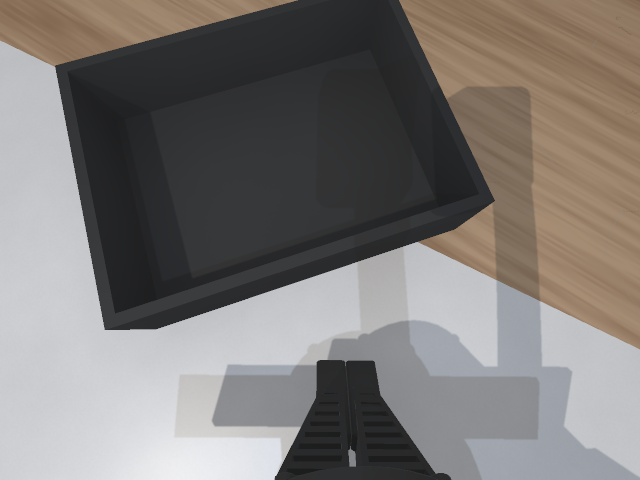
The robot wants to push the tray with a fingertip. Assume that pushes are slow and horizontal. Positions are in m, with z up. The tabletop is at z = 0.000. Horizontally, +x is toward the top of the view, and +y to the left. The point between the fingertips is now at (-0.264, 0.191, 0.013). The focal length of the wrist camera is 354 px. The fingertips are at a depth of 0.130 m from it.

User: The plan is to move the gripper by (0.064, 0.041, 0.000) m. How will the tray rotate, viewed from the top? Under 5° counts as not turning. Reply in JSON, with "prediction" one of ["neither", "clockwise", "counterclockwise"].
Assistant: {"prediction": "clockwise"}
